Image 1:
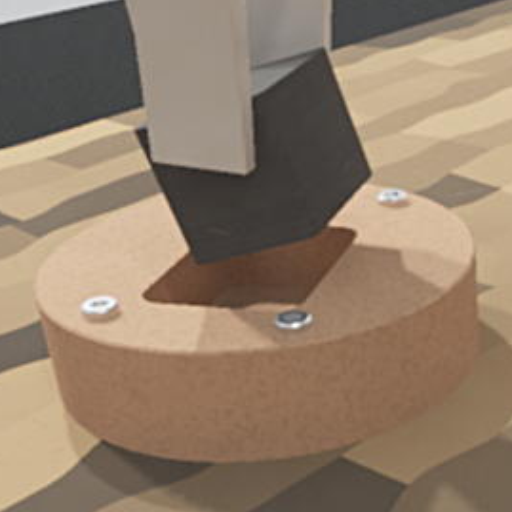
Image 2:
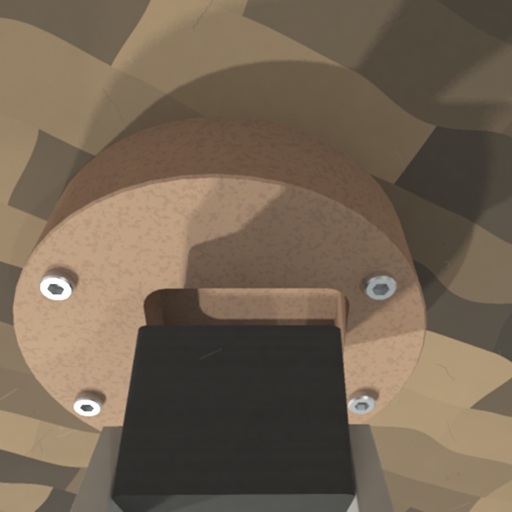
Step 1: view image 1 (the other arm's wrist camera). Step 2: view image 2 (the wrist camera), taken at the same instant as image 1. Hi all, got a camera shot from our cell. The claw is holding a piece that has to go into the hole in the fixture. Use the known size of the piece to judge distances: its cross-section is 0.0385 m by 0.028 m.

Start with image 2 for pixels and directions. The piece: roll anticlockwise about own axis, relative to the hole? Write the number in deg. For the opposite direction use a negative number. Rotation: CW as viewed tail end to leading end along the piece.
0.0
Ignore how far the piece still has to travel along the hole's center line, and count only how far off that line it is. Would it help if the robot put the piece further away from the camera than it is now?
Yes
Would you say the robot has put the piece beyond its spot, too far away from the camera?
No
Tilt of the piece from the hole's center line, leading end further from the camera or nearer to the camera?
nearer
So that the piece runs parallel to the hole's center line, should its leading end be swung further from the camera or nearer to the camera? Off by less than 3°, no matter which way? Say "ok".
further
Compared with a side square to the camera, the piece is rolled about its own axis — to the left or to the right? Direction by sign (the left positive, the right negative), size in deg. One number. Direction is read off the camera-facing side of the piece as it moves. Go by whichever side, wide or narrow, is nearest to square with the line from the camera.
2.3
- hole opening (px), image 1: (255, 262)
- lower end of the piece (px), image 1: (288, 217)
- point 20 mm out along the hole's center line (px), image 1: (243, 172)
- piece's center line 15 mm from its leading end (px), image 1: (260, 149)
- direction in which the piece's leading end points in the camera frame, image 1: [0.29, 0.86, 0.42]
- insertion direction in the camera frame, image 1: [0.01, 0.87, 0.49]
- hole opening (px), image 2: (247, 343)
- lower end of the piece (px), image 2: (241, 355)
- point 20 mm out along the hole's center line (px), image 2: (244, 422)
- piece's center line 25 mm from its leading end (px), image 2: (237, 491)
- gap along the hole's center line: 10 mm
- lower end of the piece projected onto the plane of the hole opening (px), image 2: (243, 317)
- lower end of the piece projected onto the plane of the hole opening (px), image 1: (294, 263)
